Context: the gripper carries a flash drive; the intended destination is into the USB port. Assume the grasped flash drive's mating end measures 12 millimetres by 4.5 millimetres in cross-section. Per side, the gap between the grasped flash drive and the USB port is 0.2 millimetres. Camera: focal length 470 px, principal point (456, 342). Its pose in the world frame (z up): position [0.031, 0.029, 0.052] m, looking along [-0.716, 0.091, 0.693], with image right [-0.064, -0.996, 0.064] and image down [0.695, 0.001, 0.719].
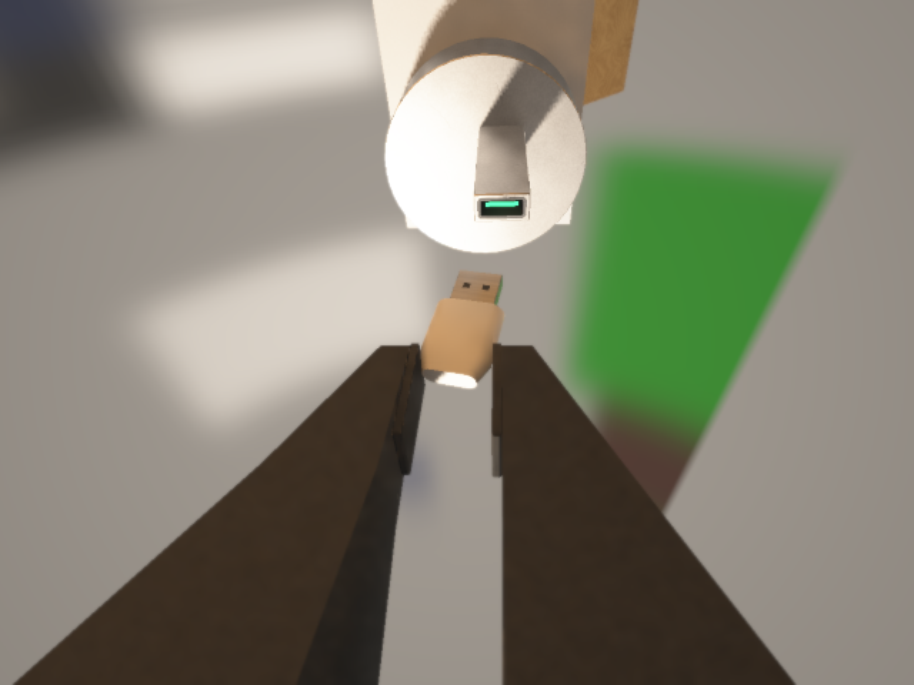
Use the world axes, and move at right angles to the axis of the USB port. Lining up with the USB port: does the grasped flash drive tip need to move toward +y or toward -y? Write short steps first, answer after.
Move to the right ≈ 5.3 mm, along [0.00, -1.00, 0.03]
Move further from the camera ≈ -10.5 mm, along [0.00, 0.03, 1.00]
y: 5.3 × -1.0 + -10.5 × 0.03 = -5.6 mm
So: -y

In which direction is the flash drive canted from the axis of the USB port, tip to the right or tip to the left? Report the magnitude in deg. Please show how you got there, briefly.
Tip at (481, 277)
30 mm back along its center line: (453, 364)
If it were straight, that would be at (477, 354)
The difference has a component of 24.8 px to the left
At about 4.23 px/mm, that's 24.8 / 4.23 = 5.9 mm
Its rear end leans asin(5.9 / 30) = 11° that way, so its tip points to the right
So: right, 11°

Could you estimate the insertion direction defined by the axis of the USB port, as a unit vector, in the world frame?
[-1.00, 0.00, 0.00]

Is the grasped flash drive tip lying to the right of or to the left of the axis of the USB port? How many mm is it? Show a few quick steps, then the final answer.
Tip at (481, 277), USB port at (501, 208)
Gap along the axis ≈ 19.6 mm
Pushed straight in, it lands at (483, 239)
Its miss has a component of 17.9 px to the left
Scale that way ≈ 3.35 px/mm
Offset = 17.9 / 3.35 = 5.3 mm
So: left, 5.3 mm

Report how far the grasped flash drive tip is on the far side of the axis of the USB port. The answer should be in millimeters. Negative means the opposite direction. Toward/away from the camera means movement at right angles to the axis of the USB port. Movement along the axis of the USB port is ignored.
10.5

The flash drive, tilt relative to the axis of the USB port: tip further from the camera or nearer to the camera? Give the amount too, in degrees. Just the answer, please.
nearer, 9°

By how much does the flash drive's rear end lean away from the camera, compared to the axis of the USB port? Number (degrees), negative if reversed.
9

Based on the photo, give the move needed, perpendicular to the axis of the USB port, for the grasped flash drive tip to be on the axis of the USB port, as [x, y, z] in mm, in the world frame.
[0.0, -5.7, -10.3]

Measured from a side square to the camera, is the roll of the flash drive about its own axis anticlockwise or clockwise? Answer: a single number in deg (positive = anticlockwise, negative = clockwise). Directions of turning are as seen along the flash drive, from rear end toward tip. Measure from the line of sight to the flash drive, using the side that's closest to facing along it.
15

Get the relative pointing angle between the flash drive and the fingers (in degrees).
17°

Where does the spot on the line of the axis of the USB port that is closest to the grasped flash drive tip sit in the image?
(502, 245)
